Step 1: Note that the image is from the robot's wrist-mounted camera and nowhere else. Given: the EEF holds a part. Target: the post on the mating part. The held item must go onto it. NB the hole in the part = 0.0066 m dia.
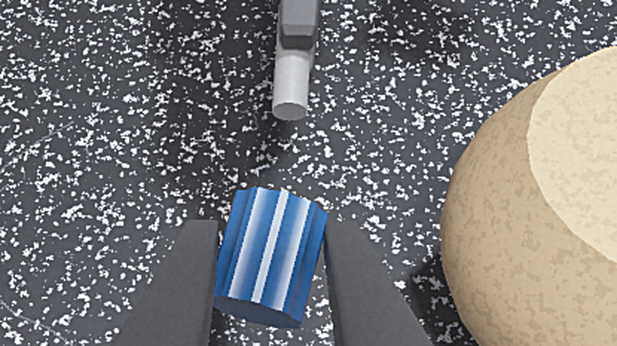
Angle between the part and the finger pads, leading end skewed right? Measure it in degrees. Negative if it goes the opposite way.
14
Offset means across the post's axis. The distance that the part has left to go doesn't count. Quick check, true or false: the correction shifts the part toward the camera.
True
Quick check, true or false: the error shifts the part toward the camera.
False
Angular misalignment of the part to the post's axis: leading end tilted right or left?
Right
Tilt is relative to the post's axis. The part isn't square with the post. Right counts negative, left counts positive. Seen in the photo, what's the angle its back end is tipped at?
11°
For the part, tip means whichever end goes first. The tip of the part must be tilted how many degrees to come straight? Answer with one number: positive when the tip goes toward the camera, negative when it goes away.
-6°
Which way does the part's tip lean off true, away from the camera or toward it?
Toward
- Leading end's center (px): (281, 207)
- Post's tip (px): (289, 111)
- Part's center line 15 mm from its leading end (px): (259, 289)
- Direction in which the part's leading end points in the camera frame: [0.27, -0.91, 0.31]
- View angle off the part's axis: 71°
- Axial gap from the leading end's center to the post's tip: 17.1 mm
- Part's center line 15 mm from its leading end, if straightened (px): (276, 289)
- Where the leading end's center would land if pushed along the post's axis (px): (286, 121)
